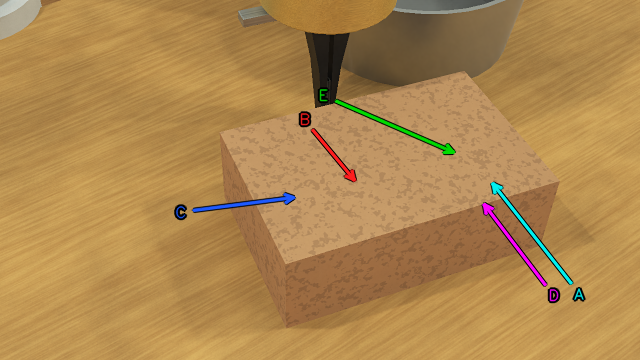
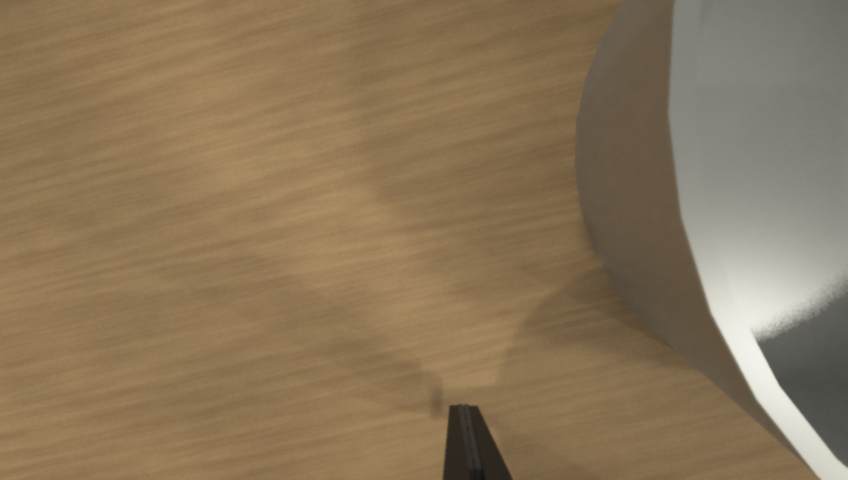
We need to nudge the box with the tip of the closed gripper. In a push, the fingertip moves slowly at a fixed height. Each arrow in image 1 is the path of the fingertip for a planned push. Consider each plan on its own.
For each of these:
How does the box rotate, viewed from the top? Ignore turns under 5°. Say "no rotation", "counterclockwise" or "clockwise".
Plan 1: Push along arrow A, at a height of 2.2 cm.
counterclockwise
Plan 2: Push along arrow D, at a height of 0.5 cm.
counterclockwise
